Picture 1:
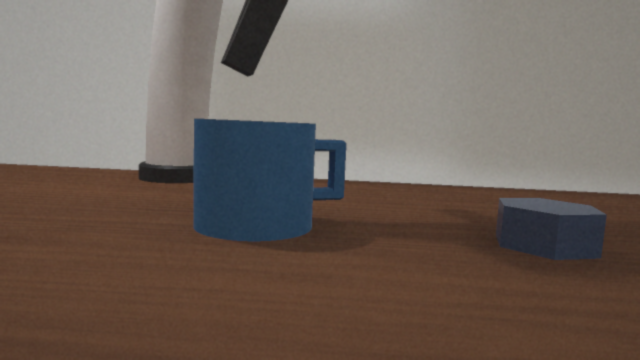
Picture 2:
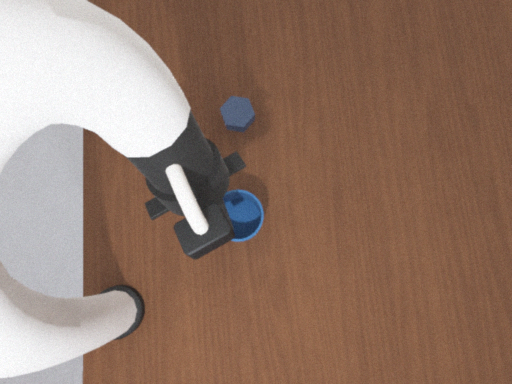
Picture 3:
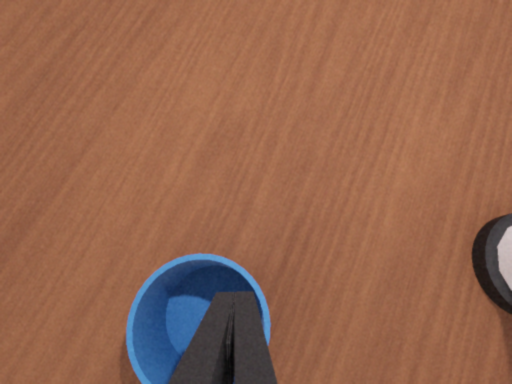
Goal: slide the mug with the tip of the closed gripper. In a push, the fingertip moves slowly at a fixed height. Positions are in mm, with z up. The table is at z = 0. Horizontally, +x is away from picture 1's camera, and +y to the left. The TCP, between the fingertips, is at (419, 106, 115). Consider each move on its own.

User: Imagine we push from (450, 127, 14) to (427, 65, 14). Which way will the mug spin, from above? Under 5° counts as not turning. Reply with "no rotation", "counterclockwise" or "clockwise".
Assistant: clockwise

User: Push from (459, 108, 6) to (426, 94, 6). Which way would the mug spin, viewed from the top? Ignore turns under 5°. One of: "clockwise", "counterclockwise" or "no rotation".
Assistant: no rotation

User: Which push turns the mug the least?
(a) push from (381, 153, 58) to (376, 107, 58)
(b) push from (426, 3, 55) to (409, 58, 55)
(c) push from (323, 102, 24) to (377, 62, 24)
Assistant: (b)

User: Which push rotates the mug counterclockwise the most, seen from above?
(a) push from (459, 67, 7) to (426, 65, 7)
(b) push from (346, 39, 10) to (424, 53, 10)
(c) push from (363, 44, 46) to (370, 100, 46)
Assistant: (b)

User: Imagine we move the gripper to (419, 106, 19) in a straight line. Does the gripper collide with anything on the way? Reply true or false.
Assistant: true

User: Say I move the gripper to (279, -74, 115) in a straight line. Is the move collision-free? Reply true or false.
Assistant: true
